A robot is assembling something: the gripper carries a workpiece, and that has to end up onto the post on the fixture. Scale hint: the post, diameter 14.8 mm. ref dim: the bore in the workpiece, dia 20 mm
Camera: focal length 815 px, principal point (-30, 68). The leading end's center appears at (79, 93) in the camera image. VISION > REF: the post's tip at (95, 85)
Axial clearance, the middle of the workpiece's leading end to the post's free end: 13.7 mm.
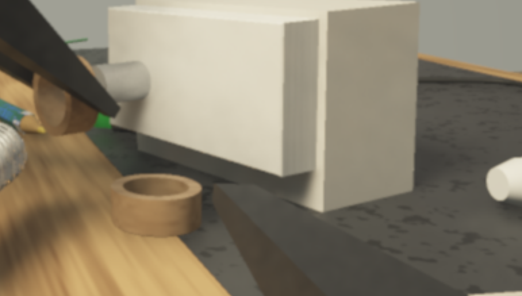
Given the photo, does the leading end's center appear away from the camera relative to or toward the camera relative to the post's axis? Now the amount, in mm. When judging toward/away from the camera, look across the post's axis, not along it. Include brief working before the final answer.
Leading end at (79, 93), post at (95, 85)
Gap along the axis ≈ 13.7 mm
Pushed straight on, it lands at (112, 89)
Its miss has a component of 16.2 px toward the camera
Scale that way ≈ 1.54 px/mm
Offset = 16.2 / 1.54 = 10.5 mm
So: Toward, 10.5 mm
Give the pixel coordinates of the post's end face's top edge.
(92, 65)
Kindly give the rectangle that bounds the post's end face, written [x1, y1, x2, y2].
[84, 65, 106, 105]
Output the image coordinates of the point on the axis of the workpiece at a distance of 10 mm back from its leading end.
(54, 97)
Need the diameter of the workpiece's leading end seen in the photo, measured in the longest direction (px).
77 px
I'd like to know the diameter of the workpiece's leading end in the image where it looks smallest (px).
39 px
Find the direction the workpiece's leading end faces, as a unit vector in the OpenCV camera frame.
[0.92, -0.10, 0.38]
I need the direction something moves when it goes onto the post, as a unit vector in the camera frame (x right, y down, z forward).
[0.90, -0.10, 0.41]
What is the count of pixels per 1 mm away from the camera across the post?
1.5
